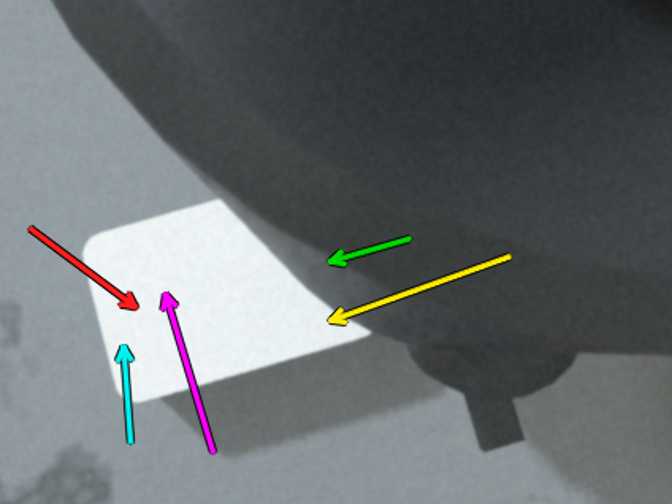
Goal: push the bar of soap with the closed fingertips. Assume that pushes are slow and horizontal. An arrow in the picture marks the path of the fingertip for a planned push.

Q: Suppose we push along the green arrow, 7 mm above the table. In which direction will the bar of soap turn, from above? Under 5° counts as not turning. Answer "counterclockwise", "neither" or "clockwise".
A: neither

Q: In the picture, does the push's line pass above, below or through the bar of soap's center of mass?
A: Through it

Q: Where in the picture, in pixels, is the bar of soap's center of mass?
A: [238, 288]
